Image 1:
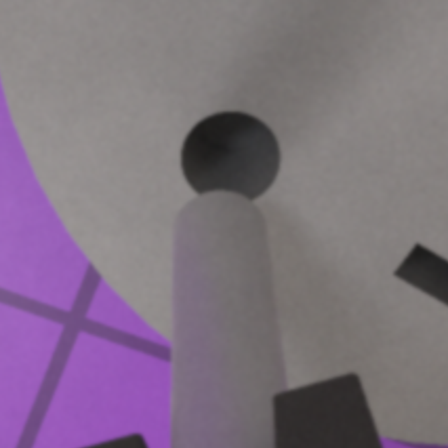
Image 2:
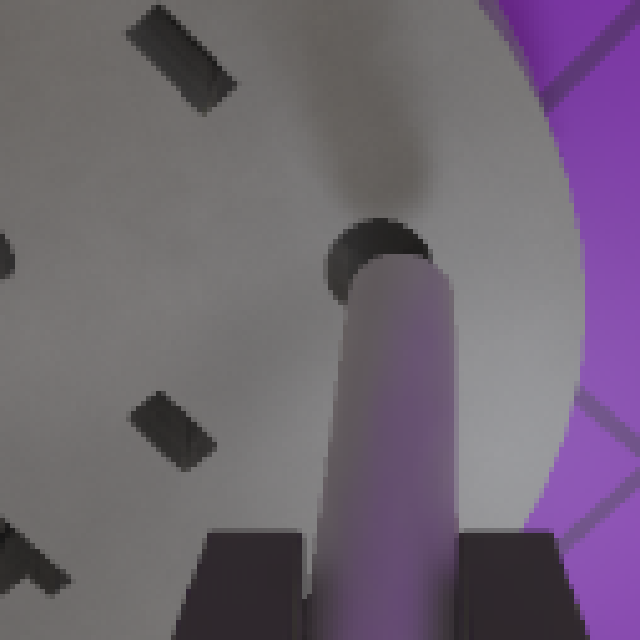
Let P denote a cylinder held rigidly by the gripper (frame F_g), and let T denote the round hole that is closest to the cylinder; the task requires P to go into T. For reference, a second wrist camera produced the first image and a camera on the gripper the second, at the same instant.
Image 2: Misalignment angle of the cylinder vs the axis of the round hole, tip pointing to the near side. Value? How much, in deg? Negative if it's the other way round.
0
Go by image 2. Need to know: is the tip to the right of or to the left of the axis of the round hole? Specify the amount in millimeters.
2.8 mm right
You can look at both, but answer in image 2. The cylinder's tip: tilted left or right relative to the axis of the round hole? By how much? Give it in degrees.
2° right
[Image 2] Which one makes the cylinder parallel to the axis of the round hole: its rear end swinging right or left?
right
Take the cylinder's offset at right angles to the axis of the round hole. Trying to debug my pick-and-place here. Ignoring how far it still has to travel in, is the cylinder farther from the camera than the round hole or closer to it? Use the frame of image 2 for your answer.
Closer
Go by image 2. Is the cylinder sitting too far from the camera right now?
No
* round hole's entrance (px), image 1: (230, 159)
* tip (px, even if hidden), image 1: (219, 229)
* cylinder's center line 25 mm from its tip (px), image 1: (224, 316)
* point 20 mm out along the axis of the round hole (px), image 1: (230, 218)
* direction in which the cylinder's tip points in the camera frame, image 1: [-0.01, -0.57, 0.82]
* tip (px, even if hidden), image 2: (401, 296)
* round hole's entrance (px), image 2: (379, 270)
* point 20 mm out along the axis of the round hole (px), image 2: (379, 335)
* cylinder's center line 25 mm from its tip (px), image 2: (395, 391)
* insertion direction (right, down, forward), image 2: [0.02, -0.58, 0.82]
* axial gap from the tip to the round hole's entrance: 15.4 mm
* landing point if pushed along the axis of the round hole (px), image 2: (399, 248)
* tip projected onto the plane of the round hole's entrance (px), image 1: (220, 183)
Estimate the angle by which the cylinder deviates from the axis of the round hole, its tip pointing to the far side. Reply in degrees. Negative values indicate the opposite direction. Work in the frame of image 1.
1
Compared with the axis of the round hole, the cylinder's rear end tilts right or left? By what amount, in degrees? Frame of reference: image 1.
2° right
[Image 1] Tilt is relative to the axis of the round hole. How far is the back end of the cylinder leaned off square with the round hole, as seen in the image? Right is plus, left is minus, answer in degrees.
2°
